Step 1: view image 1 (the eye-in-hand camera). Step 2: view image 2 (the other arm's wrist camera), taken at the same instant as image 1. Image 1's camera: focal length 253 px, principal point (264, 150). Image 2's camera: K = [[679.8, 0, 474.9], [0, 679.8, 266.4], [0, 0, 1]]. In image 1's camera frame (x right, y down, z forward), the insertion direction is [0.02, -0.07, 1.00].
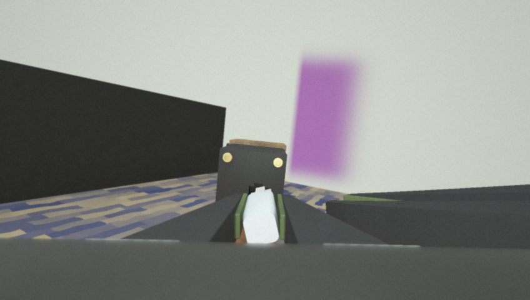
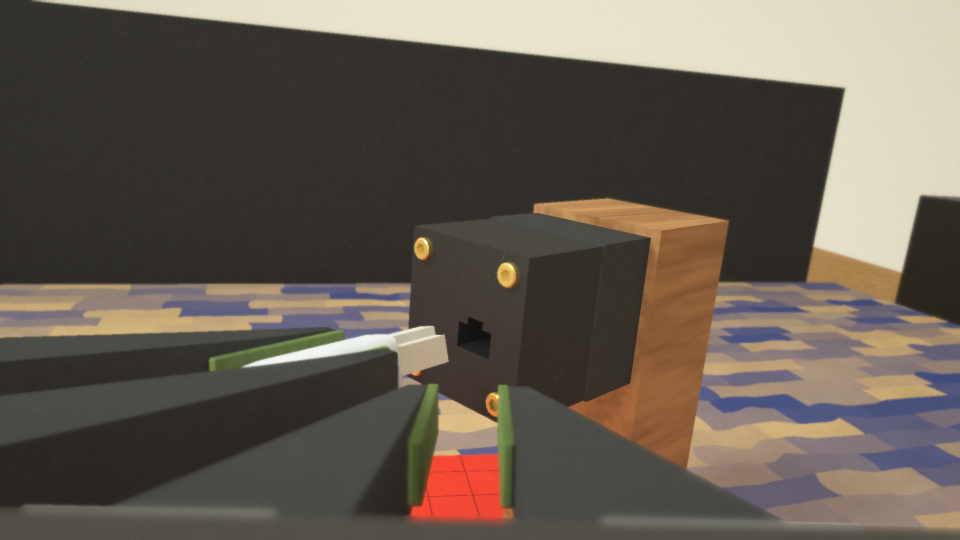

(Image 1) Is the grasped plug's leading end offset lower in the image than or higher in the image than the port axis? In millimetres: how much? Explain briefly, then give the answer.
Tip at (262, 196), port at (258, 192)
Gap along the axis ≈ 18.0 mm
Pushed straight in, it lands at (262, 189)
Its miss has a component of 3.2 px up in the image
Scale that way ≈ 1.52 px/mm
Offset = 3.2 / 1.52 = 2.1 mm
So: Higher, 2.1 mm
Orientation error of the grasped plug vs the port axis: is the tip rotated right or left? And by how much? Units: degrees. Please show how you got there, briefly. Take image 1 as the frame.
Tip at (262, 196)
30 mm back along its center line: (261, 213)
If it were straight, that would be at (260, 212)
The difference has a component of 1.2 px right
At about 2.18 px/mm, that's 1.2 / 2.18 = 0.6 mm
Its rear end leans asin(0.6 / 30) = 1° that way, so its tip points left
So: Left, 1°
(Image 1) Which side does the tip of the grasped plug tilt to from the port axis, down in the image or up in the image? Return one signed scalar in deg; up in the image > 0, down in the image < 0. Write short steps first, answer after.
Tip at (262, 196)
30 mm back along its center line: (261, 213)
If it were straight, that would be at (260, 212)
The difference has a component of 0.5 px down in the image
At about 2.14 px/mm, that's 0.5 / 2.14 = 0.2 mm
Its rear end leans asin(0.2 / 30) = 0° that way
So: 0
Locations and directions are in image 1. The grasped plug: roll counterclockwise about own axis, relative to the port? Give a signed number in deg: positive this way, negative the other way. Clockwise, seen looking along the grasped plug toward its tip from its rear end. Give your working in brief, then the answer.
Across its tip, its midline runs from (252, 198) to (272, 194)
Matched to the port, that would run from (252, 195) to (272, 197)
So it's rolled about 18° counterclockwise
So: +18
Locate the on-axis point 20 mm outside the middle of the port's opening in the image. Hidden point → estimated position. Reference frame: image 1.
(256, 200)
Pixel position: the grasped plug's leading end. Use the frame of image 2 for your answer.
(431, 348)
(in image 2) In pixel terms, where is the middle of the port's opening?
(473, 339)
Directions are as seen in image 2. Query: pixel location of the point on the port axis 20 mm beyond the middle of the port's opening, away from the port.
(416, 355)
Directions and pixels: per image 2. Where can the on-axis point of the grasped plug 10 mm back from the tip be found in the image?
(400, 356)
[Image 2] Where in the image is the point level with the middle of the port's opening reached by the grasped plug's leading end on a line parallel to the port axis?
(482, 334)
